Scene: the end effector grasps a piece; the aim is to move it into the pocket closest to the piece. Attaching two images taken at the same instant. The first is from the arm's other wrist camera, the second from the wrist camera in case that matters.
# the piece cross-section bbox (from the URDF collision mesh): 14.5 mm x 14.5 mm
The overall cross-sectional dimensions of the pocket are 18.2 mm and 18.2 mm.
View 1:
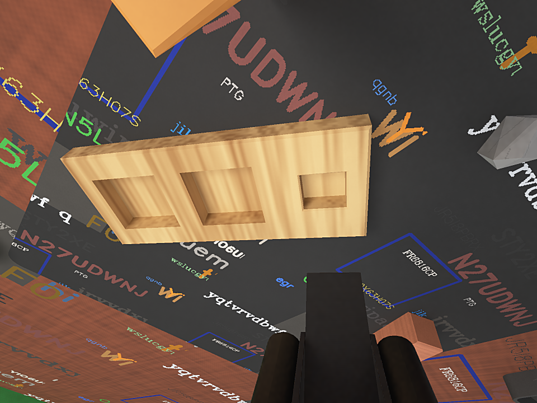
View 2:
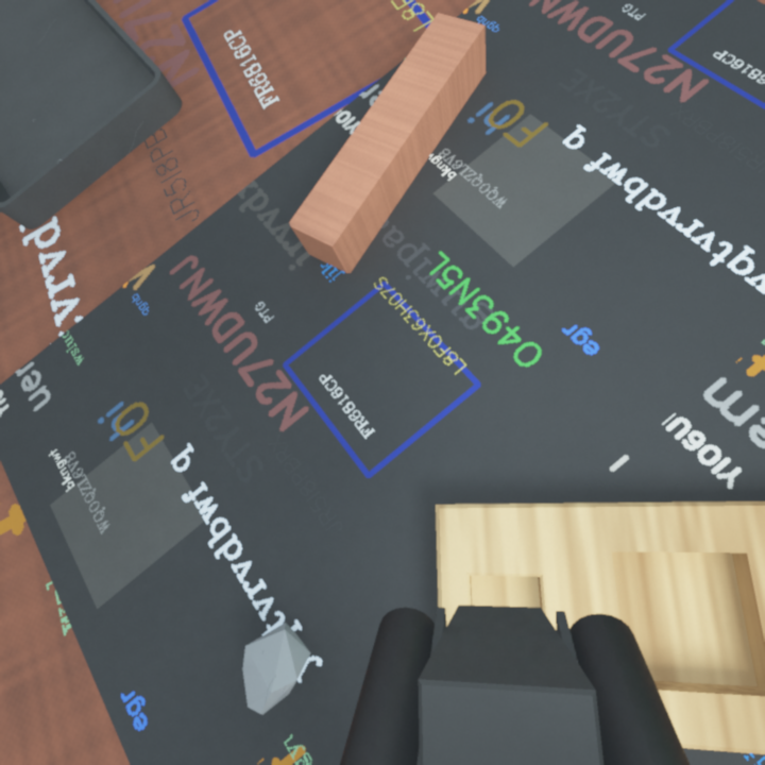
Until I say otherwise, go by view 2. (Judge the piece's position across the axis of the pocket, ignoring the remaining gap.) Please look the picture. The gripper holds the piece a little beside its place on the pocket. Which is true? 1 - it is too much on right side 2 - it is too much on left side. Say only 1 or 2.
2
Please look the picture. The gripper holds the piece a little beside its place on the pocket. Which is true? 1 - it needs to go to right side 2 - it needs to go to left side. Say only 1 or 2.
1
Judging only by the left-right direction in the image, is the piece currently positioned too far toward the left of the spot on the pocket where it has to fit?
Yes
